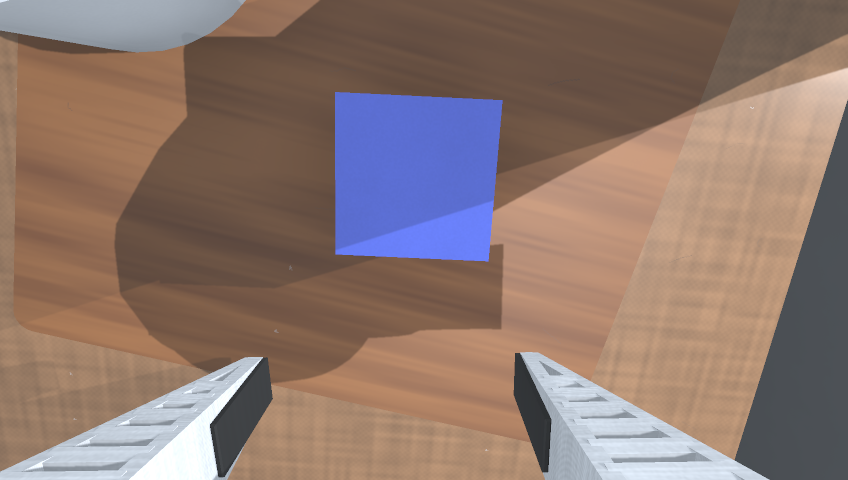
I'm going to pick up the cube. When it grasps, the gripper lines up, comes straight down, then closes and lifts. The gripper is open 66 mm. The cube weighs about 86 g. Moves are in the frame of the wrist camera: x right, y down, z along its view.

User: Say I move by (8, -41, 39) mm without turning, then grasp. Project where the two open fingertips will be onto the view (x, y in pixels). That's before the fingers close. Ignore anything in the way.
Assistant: (334, 230) and (511, 226)

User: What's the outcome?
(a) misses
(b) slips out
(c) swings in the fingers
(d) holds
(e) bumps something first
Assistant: d
